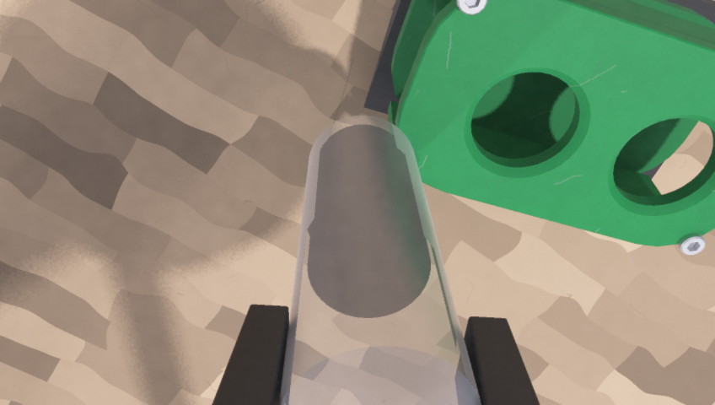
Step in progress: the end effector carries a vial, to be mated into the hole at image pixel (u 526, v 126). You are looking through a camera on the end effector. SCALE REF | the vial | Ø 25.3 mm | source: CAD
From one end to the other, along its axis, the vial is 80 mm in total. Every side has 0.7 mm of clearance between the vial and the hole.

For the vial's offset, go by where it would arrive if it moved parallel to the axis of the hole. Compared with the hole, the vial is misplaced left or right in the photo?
Left
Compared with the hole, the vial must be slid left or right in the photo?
Right
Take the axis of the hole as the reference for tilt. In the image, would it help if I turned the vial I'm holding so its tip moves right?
Yes
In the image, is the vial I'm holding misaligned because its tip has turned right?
No
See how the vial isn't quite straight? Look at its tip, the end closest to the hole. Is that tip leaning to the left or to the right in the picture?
Left
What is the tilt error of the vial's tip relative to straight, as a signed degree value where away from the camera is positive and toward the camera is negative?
+7.4°
